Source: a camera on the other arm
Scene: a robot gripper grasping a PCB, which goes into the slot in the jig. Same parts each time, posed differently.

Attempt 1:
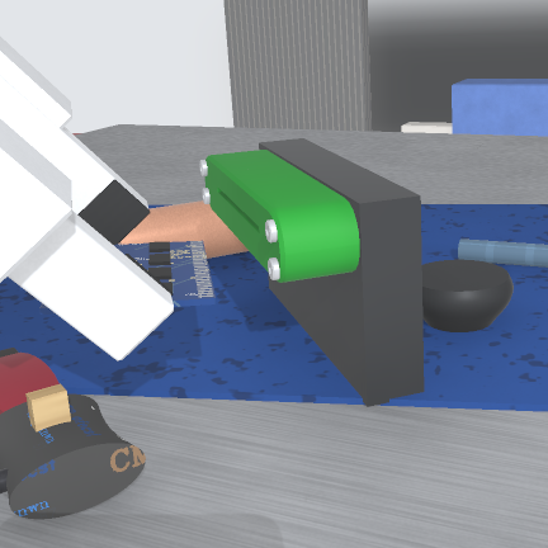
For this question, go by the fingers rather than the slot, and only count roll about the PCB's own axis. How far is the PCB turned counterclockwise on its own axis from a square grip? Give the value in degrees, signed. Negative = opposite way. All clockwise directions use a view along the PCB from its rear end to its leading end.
7
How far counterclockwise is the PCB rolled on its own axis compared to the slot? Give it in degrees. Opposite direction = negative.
1
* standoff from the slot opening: 15.6 mm

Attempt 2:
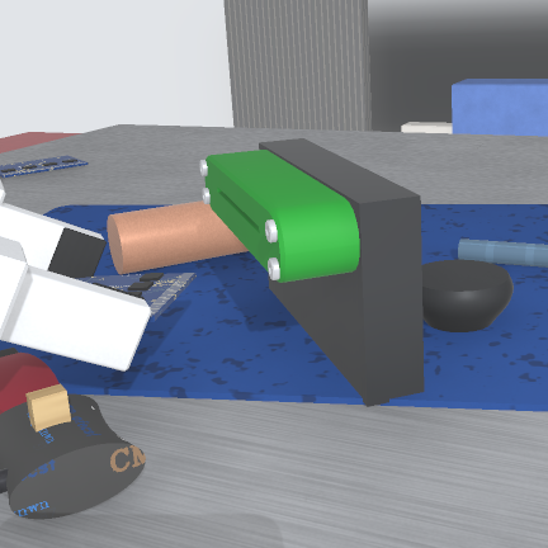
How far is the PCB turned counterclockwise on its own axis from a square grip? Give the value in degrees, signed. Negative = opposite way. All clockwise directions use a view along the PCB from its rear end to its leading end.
7
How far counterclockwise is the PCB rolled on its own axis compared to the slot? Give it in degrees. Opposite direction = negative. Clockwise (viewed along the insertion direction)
7
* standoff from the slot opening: 21.8 mm

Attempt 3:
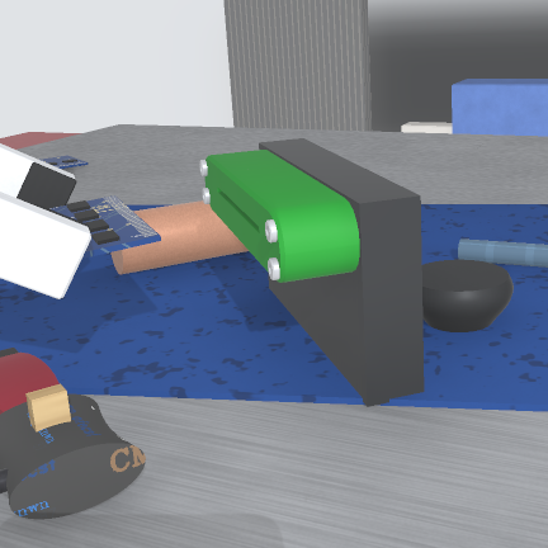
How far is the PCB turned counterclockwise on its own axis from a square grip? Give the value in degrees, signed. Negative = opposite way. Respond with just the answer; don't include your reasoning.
0
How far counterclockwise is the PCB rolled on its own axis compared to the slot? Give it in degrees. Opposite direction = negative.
0
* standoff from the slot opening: 30.4 mm

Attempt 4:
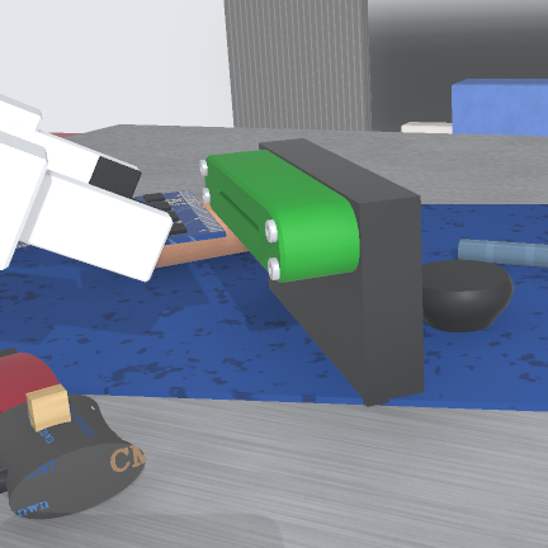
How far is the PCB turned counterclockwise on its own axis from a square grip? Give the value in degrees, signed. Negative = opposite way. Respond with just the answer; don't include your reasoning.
0
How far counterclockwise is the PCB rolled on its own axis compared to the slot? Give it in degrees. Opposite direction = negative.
0
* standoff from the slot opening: 9.2 mm

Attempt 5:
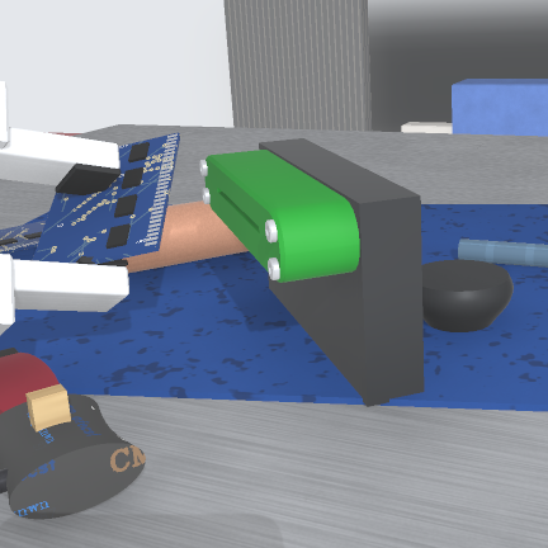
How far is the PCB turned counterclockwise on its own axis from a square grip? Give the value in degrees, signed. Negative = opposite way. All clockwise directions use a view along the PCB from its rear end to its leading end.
30
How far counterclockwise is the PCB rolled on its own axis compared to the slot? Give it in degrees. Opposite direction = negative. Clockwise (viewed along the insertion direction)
-23
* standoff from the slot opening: 18.4 mm

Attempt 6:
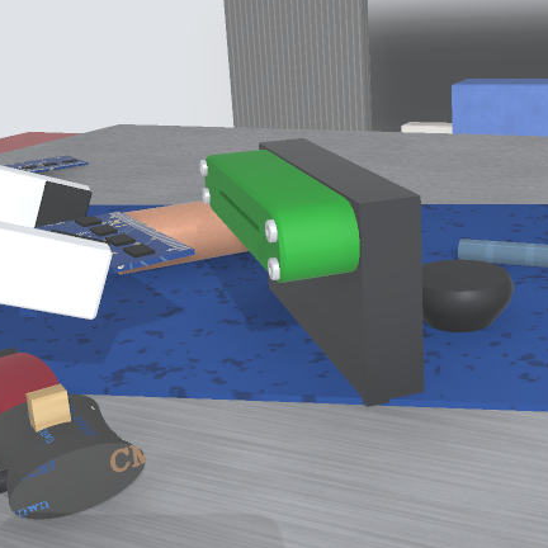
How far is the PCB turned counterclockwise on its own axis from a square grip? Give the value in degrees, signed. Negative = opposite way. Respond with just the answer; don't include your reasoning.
0
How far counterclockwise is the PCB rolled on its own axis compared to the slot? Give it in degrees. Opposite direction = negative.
0
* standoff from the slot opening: 25.4 mm

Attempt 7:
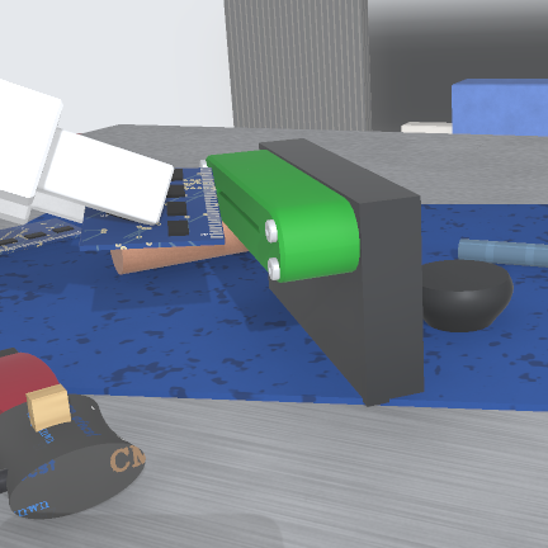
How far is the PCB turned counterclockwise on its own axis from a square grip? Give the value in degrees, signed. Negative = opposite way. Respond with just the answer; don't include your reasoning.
-30
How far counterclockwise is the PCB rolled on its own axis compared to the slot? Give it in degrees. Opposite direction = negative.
-11
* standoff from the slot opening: 4.2 mm

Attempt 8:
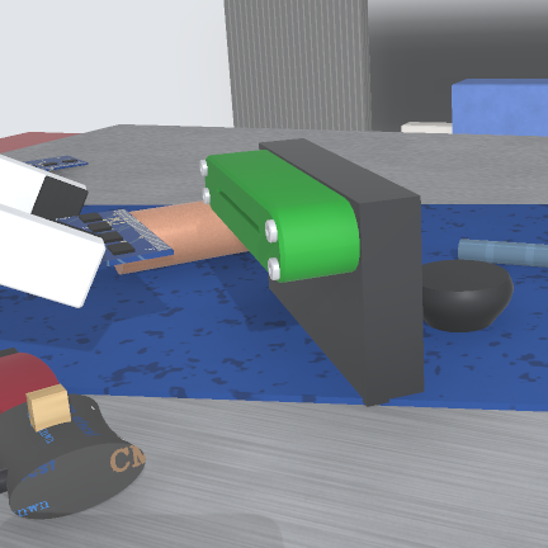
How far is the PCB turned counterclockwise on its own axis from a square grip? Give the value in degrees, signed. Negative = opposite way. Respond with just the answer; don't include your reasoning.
0
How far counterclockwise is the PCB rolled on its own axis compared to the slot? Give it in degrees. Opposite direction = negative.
0
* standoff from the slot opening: 26.6 mm
